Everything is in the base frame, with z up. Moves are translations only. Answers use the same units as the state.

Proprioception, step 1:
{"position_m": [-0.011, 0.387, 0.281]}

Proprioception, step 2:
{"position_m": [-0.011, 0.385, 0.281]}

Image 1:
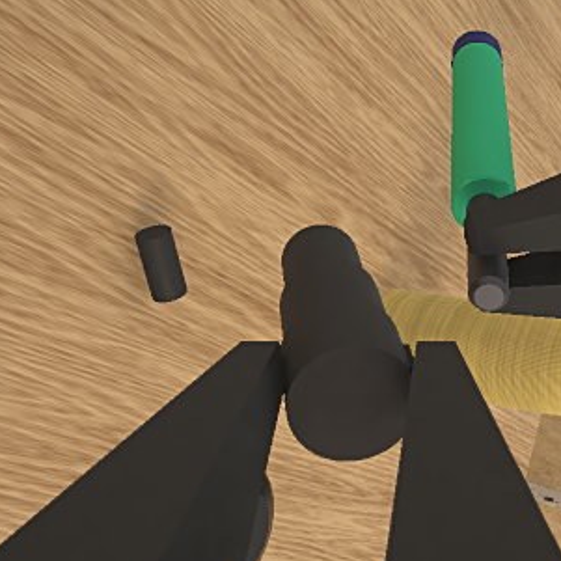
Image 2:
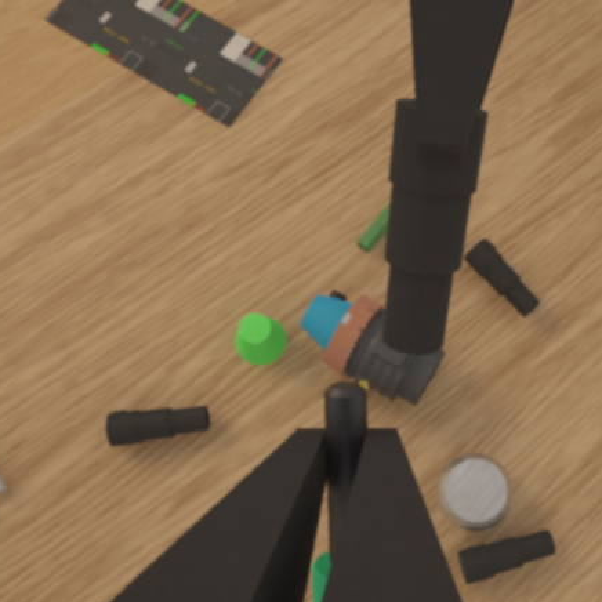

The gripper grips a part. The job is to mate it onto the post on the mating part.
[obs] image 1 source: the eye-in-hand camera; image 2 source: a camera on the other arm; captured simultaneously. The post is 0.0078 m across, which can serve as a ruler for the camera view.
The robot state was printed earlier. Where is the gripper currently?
[-0.011, 0.385, 0.281]
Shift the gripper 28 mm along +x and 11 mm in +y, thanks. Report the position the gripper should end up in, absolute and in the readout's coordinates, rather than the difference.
[0.017, 0.396, 0.281]
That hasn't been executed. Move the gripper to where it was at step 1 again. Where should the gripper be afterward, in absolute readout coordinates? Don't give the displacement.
[-0.011, 0.387, 0.281]
